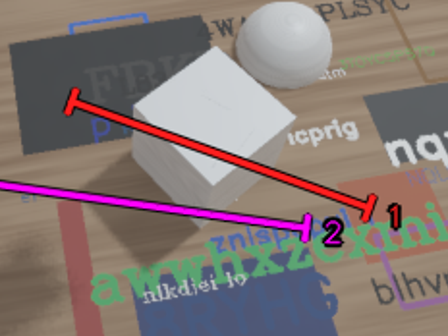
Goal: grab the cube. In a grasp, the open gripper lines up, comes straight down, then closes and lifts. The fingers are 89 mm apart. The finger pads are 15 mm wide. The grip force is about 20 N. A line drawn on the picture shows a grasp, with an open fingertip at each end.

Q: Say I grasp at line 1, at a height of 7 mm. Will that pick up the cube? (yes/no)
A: yes
